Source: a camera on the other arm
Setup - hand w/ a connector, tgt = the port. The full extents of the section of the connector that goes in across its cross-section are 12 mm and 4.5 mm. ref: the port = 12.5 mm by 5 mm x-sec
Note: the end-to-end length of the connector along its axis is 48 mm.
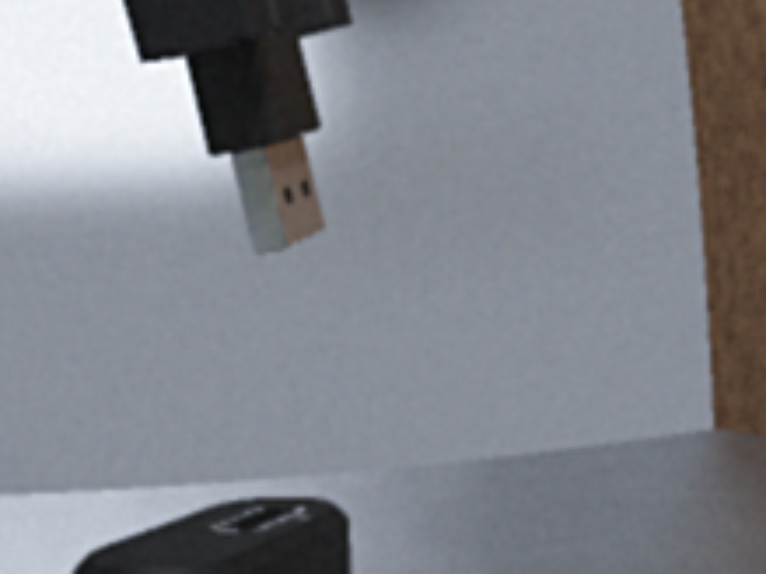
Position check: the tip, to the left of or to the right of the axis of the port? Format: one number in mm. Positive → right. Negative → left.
5.6

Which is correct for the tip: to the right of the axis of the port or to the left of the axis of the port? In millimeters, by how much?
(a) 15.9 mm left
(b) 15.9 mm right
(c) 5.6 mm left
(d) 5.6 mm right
d

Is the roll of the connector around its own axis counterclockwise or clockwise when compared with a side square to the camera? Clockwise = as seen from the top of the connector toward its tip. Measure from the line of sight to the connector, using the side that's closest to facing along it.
clockwise

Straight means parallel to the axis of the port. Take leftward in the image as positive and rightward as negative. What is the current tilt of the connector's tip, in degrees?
-11°

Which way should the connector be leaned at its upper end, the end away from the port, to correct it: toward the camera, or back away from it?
Back away from it

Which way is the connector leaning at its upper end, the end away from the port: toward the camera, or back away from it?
Toward the camera

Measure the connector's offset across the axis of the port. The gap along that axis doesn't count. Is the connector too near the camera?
No

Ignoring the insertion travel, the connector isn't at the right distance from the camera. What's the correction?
Bring it closer to the camera.
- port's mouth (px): [260, 518]
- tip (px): [291, 242]
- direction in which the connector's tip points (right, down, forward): [0.24, 0.97, 0.00]
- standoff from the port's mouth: 31.8 mm
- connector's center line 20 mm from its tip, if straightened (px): [281, 75]
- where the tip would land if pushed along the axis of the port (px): [307, 508]
